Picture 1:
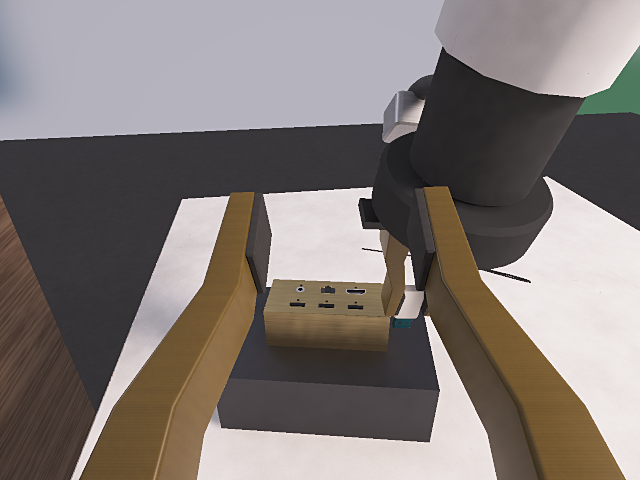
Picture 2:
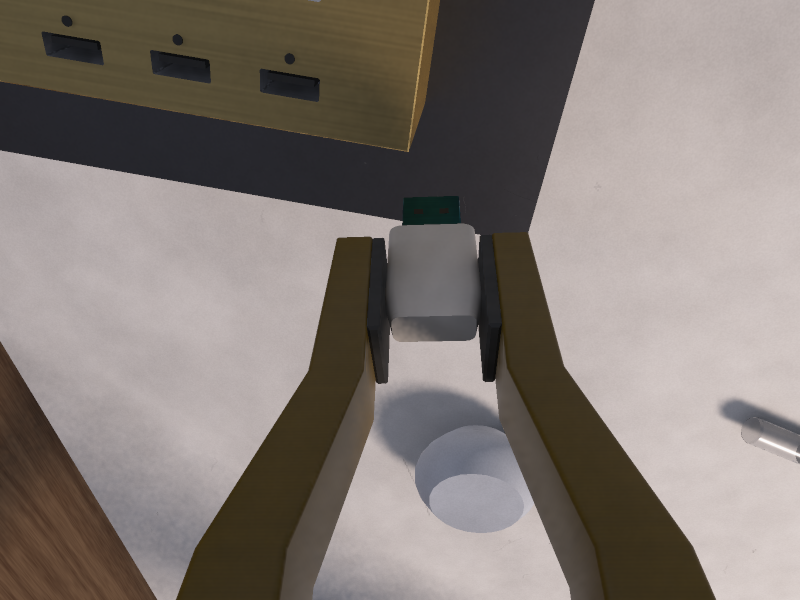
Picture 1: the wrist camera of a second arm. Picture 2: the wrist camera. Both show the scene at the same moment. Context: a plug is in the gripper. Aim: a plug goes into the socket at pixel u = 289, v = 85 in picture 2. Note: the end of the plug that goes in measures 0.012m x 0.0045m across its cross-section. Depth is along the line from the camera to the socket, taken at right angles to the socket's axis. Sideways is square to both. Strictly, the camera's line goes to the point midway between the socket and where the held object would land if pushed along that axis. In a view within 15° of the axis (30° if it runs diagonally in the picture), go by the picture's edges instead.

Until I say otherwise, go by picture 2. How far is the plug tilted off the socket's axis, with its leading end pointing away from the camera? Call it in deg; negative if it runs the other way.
-4
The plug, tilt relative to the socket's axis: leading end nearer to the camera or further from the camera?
nearer
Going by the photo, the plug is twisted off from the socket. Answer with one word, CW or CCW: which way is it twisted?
CCW
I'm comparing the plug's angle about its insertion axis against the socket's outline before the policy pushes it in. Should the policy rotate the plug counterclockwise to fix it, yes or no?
No.
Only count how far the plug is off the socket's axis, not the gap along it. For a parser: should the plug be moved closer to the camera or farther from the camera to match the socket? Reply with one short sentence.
It should be moved closer to the camera.
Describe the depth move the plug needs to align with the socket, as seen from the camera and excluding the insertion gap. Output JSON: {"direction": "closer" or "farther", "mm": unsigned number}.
{"direction": "closer", "mm": 7.4}
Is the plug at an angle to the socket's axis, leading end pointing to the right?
no
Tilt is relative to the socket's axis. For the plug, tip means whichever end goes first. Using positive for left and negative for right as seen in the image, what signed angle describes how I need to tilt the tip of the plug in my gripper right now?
-9°
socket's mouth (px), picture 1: (355,307)
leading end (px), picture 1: (400,325)
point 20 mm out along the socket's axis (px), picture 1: (356,285)
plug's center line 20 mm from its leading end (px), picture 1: (407,306)
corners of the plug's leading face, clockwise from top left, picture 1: (391,323), (407,323), (409,328), (393,328)
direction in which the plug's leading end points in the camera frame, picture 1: [-0.10, 0.79, 0.61]
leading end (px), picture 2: (431,204)
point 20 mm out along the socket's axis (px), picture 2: (256,117)
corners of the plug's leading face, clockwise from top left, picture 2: (403,196), (458,195), (458,212), (404,214)
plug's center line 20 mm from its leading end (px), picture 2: (432,263)
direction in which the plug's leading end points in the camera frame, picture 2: [0.02, -0.69, 0.72]
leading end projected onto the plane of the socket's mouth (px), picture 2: (431,202)
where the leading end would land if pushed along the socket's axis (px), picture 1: (400,327)
